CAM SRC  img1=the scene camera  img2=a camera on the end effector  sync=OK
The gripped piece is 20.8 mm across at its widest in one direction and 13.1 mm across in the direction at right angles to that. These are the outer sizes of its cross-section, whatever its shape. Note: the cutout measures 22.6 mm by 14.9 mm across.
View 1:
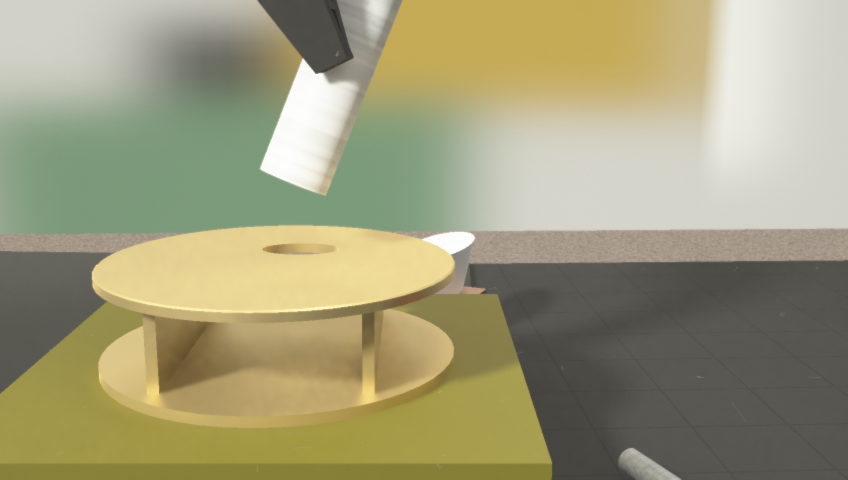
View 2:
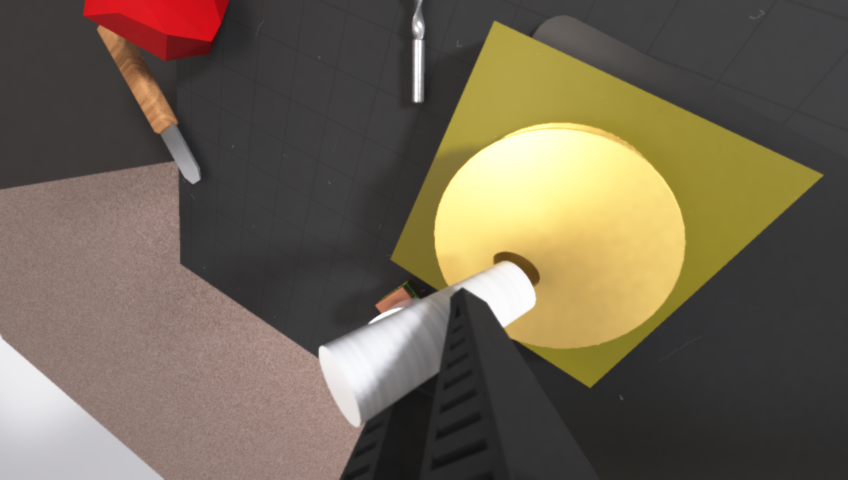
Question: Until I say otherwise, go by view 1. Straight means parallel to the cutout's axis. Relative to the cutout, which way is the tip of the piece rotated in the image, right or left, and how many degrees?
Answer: Left, 22.4 degrees
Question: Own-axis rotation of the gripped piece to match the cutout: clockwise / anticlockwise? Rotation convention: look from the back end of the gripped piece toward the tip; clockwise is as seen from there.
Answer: Anticlockwise
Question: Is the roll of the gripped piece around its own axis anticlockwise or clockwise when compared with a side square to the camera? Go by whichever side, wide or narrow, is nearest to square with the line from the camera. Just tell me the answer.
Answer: Clockwise
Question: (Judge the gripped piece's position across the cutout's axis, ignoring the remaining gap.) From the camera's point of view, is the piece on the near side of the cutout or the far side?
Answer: The near side.
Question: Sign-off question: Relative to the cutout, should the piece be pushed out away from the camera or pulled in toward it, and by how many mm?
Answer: Out away from the camera, 4.9 mm
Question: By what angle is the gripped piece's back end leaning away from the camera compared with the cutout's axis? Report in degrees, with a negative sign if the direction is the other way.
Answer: 4.5
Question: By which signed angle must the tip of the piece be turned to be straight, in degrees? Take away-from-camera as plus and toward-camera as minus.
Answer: +4.5°
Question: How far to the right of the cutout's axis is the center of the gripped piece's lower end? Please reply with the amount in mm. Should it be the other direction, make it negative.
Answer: -1.9
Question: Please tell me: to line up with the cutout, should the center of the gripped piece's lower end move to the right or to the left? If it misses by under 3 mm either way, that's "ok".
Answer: ok
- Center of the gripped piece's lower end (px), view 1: [292, 181]
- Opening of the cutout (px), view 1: [300, 248]
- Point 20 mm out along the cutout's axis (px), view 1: [299, 181]
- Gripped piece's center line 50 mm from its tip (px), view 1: [357, 16]
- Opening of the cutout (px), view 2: [515, 270]
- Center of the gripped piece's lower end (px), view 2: [515, 284]
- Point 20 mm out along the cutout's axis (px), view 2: [506, 291]
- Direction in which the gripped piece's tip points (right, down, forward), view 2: [0.72, -0.23, 0.65]
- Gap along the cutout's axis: 20.7 mm
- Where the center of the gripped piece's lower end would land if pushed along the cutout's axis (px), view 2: [523, 263]
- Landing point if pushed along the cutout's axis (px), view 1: [294, 252]
